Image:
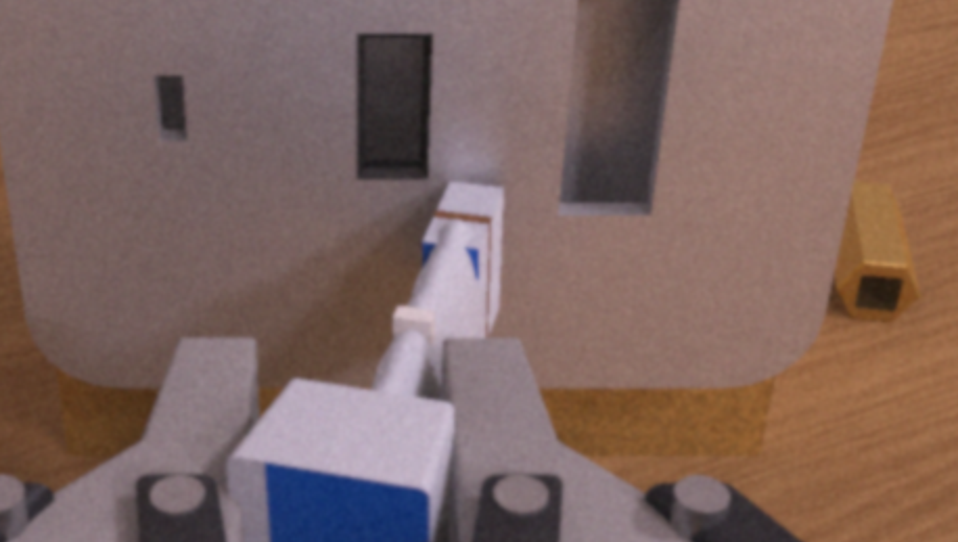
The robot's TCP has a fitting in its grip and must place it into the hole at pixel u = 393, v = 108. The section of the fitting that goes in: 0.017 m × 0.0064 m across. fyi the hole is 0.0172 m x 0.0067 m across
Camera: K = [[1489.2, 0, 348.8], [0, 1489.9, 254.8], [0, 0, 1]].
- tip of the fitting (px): [476, 242]
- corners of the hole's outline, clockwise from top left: [365, 41], [424, 41], [420, 172], [364, 172]
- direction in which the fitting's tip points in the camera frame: [0.28, -0.52, 0.81]
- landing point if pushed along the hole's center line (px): [475, 237]

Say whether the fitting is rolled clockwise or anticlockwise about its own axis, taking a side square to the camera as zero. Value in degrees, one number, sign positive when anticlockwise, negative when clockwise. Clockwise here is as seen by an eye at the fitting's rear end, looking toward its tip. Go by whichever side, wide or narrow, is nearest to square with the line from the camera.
17

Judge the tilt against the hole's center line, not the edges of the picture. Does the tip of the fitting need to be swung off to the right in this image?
No.

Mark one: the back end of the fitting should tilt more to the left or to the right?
right

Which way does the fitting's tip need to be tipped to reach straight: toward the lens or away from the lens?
Toward the lens, by 3°.

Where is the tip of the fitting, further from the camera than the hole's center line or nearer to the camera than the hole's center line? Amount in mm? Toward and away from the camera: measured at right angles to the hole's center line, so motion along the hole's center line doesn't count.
further, 19 mm

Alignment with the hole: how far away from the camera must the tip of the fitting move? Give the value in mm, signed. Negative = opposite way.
-19
